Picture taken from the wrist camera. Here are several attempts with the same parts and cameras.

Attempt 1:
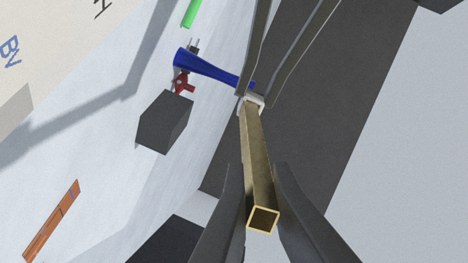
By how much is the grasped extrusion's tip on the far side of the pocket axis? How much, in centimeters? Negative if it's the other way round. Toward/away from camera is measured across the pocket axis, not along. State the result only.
-0.1

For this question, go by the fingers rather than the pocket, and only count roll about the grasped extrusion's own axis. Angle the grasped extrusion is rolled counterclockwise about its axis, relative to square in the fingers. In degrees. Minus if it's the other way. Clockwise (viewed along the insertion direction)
-19

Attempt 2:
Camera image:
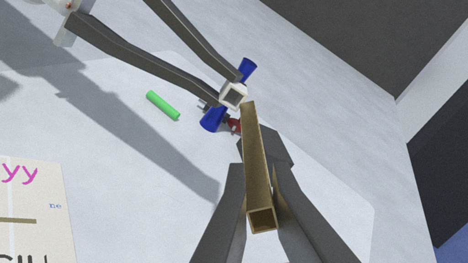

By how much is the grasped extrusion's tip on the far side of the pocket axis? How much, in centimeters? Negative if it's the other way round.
0.8

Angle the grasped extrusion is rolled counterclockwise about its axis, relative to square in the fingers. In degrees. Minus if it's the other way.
13

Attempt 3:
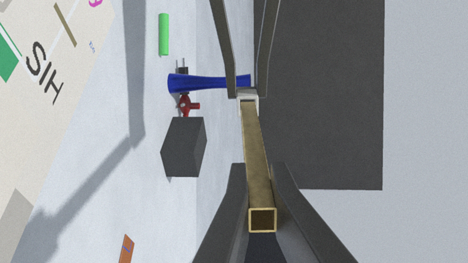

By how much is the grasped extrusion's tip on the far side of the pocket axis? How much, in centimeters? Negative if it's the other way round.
0.0

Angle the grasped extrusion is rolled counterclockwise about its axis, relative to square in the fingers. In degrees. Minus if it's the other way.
0

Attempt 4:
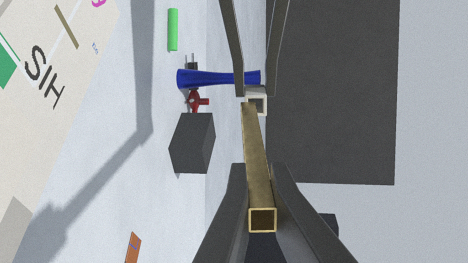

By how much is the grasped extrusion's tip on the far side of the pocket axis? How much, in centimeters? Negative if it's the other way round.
0.2

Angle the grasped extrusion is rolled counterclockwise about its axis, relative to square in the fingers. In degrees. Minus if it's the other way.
0

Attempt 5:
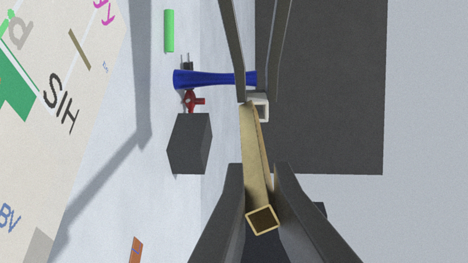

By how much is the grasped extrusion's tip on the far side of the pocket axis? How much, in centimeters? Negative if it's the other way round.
-0.4

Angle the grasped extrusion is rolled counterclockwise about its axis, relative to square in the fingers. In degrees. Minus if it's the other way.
25

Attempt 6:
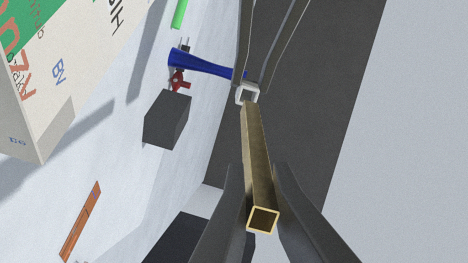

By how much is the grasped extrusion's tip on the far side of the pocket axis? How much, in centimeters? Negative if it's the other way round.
0.0

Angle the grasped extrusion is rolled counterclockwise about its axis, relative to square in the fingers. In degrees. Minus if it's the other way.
-18

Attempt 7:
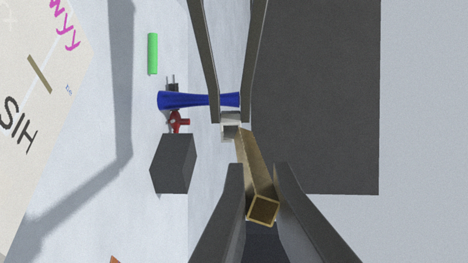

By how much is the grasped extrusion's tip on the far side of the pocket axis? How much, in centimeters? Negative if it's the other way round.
0.1

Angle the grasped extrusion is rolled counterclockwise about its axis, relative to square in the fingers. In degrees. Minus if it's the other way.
-21

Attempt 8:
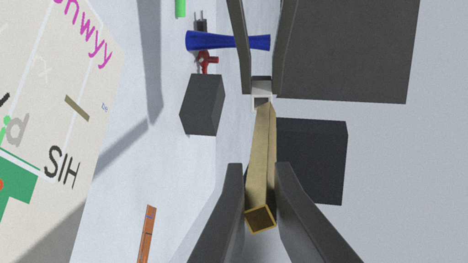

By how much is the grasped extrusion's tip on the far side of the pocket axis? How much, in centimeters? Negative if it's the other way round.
-0.1

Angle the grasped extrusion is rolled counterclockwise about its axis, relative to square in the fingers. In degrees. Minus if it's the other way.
24
